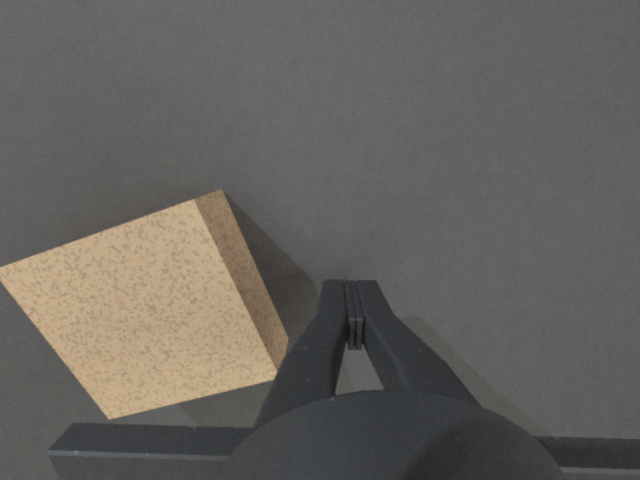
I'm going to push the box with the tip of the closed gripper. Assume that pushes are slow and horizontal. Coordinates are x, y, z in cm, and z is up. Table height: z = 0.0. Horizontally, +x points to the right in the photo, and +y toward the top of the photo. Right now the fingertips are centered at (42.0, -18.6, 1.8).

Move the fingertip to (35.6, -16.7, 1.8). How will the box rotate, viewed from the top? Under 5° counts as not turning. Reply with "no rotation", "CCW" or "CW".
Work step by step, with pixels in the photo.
The push goes from (349, 292) to (207, 252).
In the photo, it goes mostly left.
The center of mass is at (162, 309). Projected to the push's height, it's at (158, 314).
The push's line passes above the center of mass.
Pushing left, above the center of mass, turns it counterclockwise.
Answer: CCW

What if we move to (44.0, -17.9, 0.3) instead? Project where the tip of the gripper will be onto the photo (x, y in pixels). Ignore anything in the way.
(387, 267)

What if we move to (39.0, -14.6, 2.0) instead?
(280, 207)
